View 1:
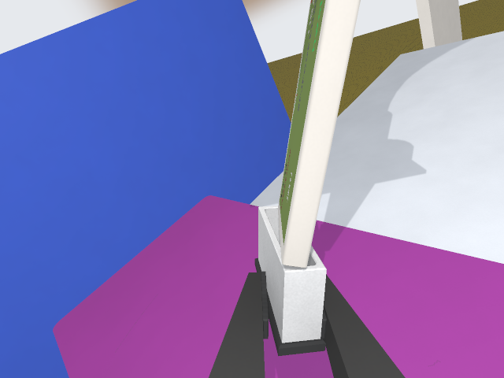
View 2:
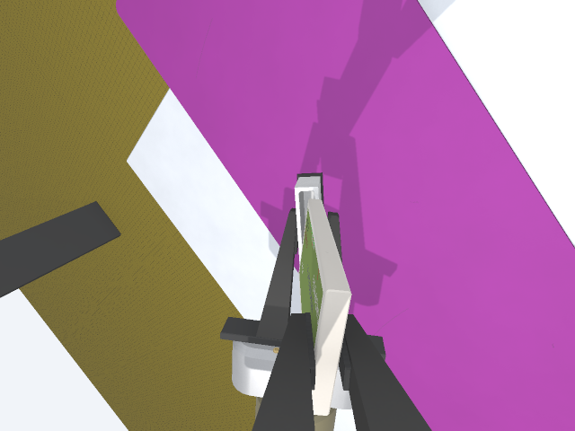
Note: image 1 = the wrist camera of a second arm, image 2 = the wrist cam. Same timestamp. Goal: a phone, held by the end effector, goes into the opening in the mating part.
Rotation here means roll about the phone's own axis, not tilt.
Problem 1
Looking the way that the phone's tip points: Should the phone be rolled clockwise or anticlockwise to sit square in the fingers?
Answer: anticlockwise
